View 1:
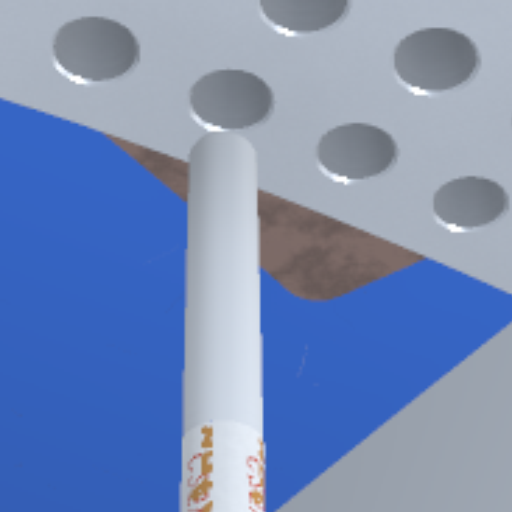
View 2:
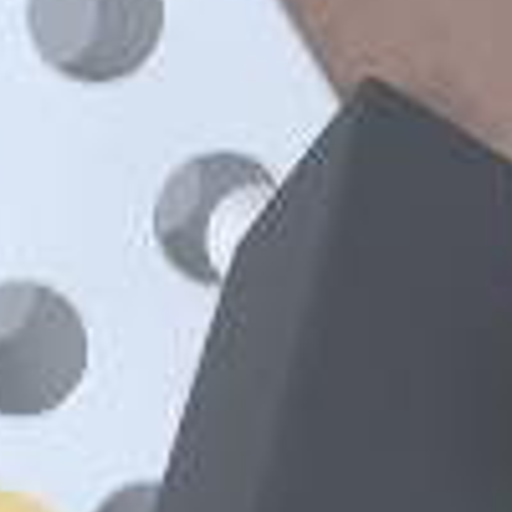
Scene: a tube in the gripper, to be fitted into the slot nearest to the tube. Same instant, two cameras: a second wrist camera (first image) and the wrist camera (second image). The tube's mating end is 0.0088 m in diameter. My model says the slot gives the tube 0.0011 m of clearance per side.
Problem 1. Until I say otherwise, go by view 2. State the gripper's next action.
It's lined up and straight, so guide it straight in.
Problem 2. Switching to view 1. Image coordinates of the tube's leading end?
[222, 153]
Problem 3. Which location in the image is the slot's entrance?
[230, 102]
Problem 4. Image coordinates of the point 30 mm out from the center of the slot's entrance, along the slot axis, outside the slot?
[225, 258]
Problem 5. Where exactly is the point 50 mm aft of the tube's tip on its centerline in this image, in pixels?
[222, 468]
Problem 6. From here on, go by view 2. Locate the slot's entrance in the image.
[224, 220]
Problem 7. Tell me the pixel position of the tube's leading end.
[259, 237]
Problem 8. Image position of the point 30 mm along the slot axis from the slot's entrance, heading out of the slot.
[305, 259]
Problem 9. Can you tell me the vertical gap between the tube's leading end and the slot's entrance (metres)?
0.0106 m
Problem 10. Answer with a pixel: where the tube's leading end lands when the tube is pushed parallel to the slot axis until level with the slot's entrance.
[233, 225]
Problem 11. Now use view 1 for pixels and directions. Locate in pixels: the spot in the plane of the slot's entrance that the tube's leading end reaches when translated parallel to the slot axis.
[224, 102]
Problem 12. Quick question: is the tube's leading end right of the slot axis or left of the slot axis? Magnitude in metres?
Left, 0.0008 m
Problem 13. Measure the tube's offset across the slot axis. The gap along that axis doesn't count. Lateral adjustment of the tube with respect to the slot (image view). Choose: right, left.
Right
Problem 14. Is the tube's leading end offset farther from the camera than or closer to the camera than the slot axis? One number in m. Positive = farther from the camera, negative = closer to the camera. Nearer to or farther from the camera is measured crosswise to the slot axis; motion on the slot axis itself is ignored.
0.0000
